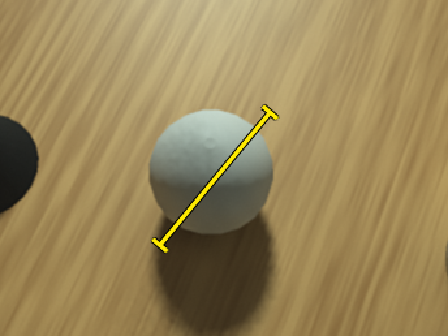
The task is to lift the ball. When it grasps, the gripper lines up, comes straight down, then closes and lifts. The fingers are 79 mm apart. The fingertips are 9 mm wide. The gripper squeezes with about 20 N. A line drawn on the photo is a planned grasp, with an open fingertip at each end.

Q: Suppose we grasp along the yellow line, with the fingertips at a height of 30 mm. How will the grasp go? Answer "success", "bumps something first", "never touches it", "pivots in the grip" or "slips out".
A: success
